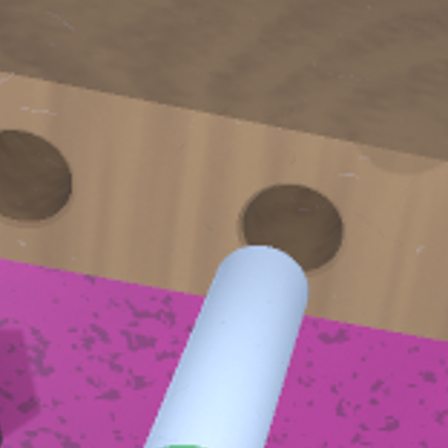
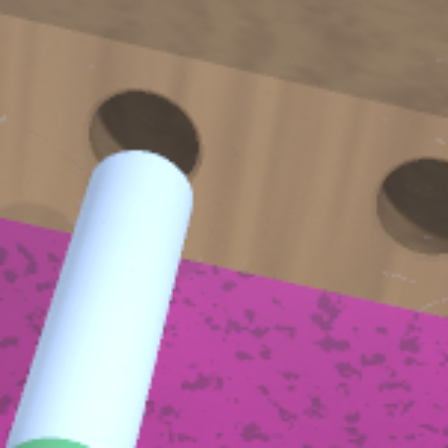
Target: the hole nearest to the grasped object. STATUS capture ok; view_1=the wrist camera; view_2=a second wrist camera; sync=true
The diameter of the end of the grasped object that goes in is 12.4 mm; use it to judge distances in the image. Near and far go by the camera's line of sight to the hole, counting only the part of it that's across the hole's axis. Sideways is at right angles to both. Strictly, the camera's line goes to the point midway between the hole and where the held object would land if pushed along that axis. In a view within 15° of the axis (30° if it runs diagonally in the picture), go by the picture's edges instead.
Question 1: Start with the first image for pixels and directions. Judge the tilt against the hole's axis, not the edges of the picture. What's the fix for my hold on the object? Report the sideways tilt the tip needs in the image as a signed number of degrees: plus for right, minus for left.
-3.3°
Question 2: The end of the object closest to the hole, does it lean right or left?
It leans right.
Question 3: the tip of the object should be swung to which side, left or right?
left
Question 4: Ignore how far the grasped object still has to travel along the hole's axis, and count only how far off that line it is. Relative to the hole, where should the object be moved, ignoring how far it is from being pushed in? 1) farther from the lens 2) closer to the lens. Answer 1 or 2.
2
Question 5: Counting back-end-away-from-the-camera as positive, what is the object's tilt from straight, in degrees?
-6.1 degrees
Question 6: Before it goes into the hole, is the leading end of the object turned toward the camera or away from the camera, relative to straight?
away
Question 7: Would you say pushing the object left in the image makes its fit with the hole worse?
Yes
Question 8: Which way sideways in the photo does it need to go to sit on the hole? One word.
right
